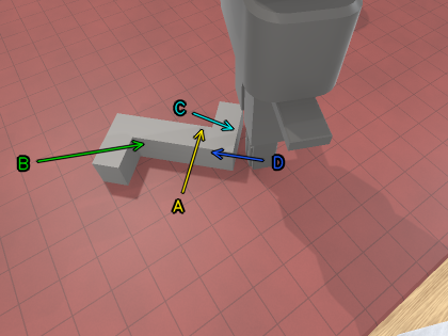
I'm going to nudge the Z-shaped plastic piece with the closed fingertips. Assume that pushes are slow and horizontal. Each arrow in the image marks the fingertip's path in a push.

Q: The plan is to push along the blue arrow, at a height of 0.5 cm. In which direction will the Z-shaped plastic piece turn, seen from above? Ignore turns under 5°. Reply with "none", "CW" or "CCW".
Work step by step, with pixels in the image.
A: The push goes from (262, 160) to (213, 152).
In the image, it goes mostly left.
The center of mass is at (175, 142). Projected to the push's height, it's at (176, 147).
The push's line passes through the center of mass.
Pushing left, through the center of mass, slides it with almost no turn.
Answer: none
